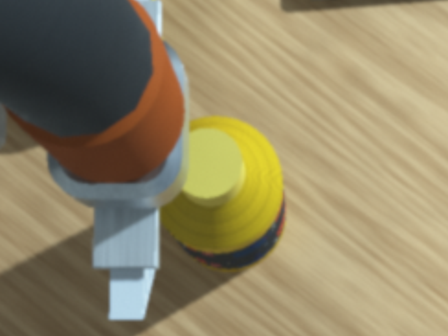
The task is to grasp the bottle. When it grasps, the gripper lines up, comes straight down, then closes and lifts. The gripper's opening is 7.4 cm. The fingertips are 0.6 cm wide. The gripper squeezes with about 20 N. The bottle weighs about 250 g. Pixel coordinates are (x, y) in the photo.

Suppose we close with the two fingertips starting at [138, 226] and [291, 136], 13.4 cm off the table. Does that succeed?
Yes.
